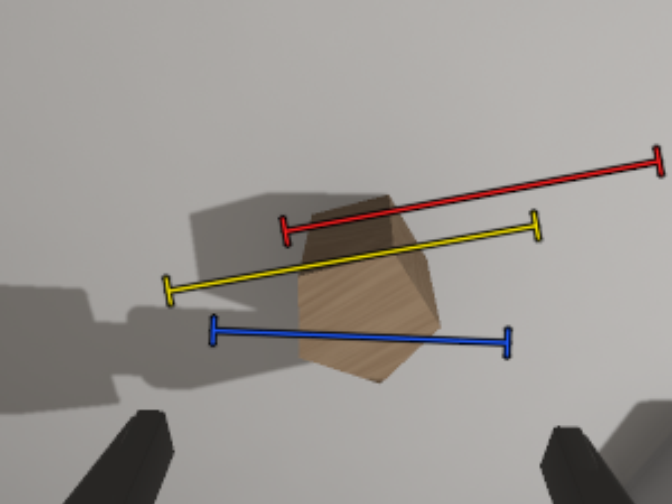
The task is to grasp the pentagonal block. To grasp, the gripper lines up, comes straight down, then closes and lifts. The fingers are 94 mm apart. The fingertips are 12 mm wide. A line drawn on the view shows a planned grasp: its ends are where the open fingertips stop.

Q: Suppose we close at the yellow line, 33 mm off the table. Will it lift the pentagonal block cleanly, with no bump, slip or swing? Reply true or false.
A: true
